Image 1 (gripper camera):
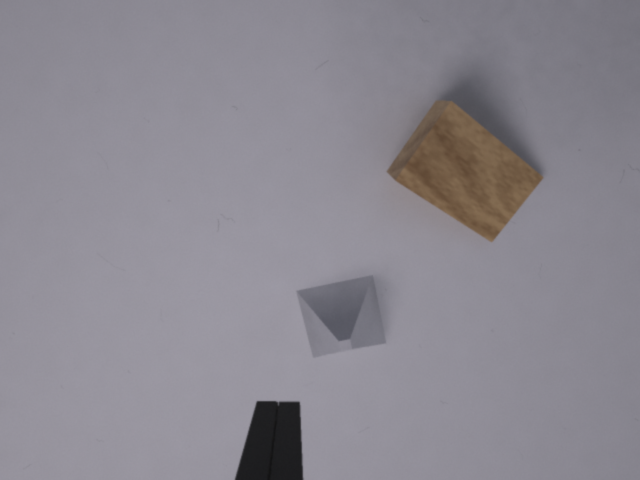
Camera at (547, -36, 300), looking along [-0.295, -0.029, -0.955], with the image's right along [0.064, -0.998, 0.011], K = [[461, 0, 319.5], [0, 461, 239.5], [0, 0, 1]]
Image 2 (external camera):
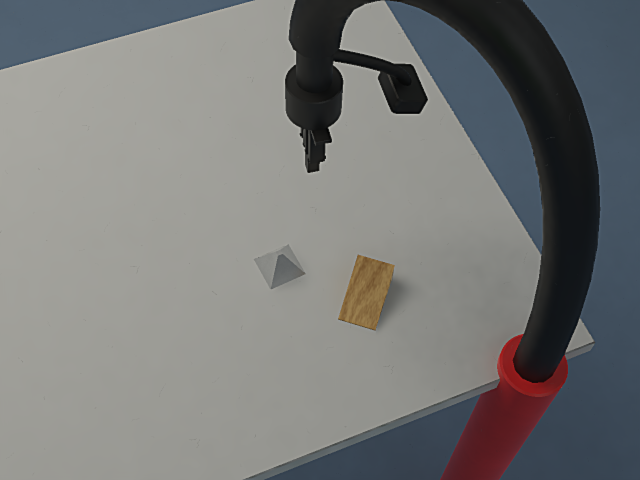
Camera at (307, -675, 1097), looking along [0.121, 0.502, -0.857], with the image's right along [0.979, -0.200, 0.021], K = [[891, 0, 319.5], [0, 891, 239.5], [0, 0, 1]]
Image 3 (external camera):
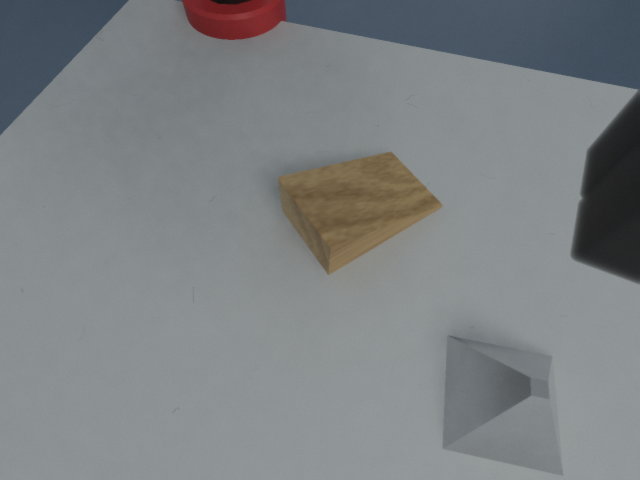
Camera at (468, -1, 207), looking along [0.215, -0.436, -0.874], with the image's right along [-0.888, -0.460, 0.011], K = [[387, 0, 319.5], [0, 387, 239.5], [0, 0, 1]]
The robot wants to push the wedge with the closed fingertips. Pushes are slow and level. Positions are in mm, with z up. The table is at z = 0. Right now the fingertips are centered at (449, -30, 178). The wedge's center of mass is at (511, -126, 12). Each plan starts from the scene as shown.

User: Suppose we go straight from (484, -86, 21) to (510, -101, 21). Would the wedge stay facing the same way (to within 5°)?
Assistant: No

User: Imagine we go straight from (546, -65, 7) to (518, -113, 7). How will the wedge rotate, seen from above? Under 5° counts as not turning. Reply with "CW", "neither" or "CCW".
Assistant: neither

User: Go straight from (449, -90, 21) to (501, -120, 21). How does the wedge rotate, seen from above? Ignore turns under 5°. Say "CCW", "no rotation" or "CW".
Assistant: no rotation

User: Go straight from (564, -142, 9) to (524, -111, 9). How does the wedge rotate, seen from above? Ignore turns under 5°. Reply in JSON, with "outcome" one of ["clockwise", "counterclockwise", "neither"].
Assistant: {"outcome": "counterclockwise"}

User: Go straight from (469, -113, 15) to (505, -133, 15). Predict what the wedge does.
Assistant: It slides, and turns counterclockwise by about 25° (seen from above).

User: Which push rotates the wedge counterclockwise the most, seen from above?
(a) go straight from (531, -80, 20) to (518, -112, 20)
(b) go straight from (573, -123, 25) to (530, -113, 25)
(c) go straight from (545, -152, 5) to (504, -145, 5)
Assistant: (b)

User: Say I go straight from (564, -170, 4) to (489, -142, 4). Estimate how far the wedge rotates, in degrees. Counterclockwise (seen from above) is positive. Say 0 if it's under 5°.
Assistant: -48

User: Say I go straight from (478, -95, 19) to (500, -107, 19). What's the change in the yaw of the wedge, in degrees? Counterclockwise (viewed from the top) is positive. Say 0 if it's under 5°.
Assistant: -10
